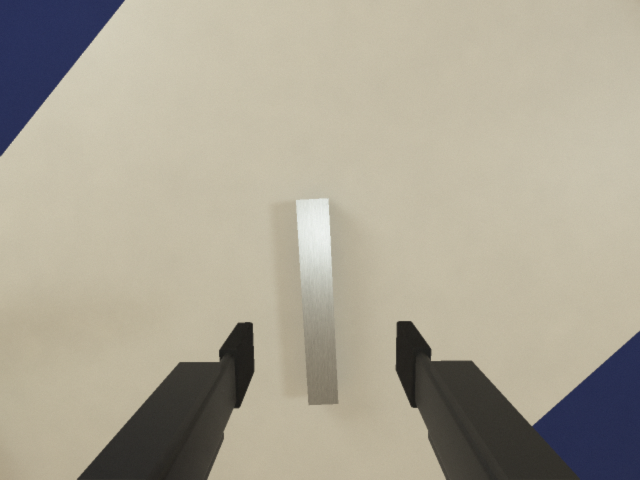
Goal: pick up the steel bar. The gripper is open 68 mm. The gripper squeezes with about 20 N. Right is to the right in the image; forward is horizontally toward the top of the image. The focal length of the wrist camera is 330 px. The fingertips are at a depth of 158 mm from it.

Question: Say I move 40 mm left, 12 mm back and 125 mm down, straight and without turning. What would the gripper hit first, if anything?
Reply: Nothing
